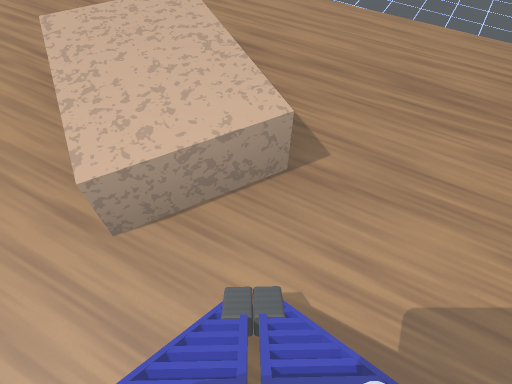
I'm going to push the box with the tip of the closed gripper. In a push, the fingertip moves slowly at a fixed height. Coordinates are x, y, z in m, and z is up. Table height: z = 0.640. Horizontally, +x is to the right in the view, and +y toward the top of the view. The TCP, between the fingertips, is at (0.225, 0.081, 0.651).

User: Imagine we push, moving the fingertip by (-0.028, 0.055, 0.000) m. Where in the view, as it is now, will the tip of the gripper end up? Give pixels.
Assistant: (185, 164)

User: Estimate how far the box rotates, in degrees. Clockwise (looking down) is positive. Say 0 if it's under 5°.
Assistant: 0
